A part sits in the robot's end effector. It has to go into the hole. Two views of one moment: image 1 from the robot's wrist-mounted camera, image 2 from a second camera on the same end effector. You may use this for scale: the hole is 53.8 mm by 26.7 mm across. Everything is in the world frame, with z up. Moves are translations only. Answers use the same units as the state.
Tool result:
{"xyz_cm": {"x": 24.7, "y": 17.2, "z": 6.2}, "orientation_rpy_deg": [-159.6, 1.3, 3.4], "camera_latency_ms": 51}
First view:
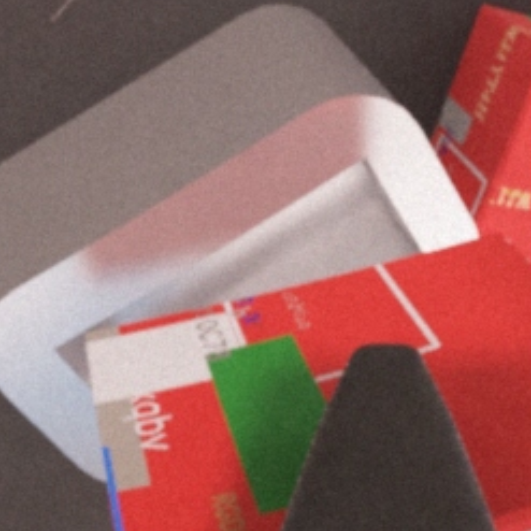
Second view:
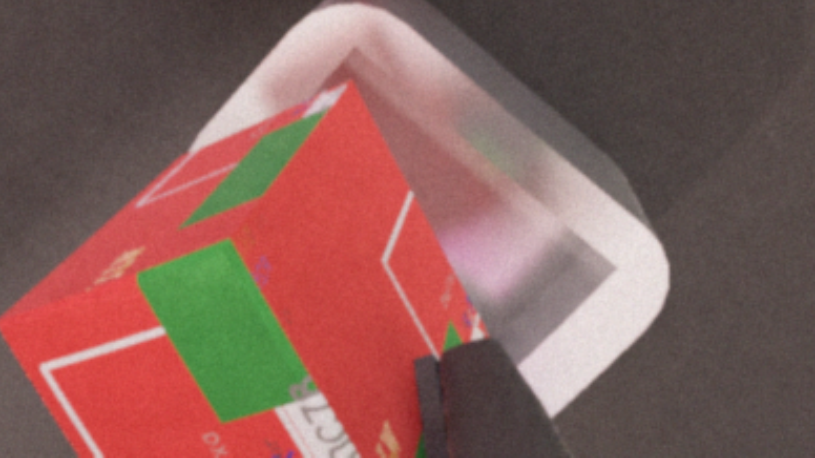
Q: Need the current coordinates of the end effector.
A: {"x": 24.7, "y": 17.2, "z": 6.2}
